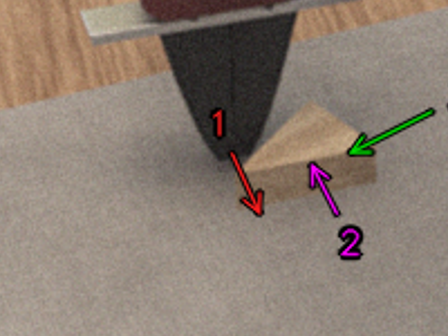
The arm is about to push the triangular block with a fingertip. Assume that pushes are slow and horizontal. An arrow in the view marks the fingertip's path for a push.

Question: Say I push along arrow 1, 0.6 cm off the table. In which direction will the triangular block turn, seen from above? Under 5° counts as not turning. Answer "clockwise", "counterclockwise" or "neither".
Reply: counterclockwise
